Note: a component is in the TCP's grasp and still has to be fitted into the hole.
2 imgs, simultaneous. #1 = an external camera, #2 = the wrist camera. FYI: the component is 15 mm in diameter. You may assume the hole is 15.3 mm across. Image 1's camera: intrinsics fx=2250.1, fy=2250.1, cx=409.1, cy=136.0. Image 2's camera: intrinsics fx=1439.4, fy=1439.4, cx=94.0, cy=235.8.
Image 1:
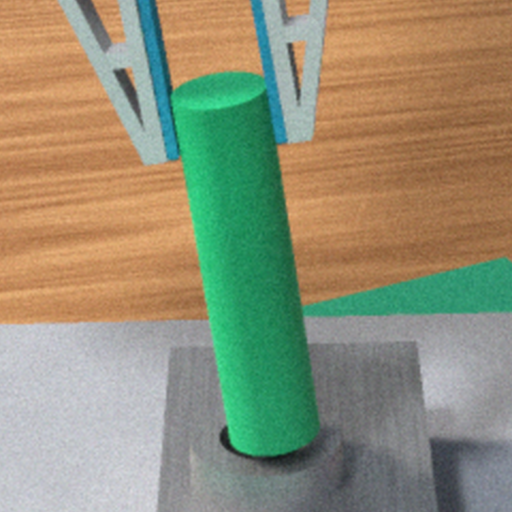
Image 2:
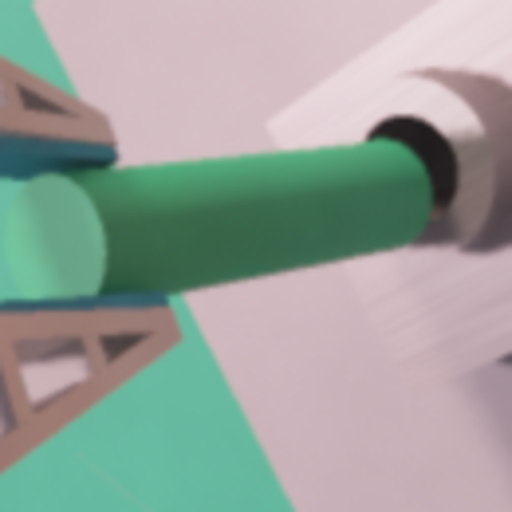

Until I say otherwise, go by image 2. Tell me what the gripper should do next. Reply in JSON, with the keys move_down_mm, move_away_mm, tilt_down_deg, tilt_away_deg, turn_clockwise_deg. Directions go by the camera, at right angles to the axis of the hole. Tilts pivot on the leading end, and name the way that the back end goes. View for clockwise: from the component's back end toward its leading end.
{"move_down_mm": -2.1, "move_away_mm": -3.2, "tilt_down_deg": 7, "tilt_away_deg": 0, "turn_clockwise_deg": 0}
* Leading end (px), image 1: (275, 431)
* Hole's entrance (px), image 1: (265, 435)
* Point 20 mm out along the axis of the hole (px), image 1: (263, 329)
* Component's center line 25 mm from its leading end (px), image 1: (252, 296)
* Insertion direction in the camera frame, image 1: [0.00, 0.91, 0.40]
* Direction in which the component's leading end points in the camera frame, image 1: [0.12, 0.91, 0.39]
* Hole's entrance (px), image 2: (407, 170)
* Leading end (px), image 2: (382, 196)
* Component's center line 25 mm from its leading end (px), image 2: (267, 213)
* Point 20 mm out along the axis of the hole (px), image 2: (325, 200)
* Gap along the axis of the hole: 2.8 mm
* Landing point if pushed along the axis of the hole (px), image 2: (393, 192)
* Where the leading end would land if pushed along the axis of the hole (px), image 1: (275, 446)

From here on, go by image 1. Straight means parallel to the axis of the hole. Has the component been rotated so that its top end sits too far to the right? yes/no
no
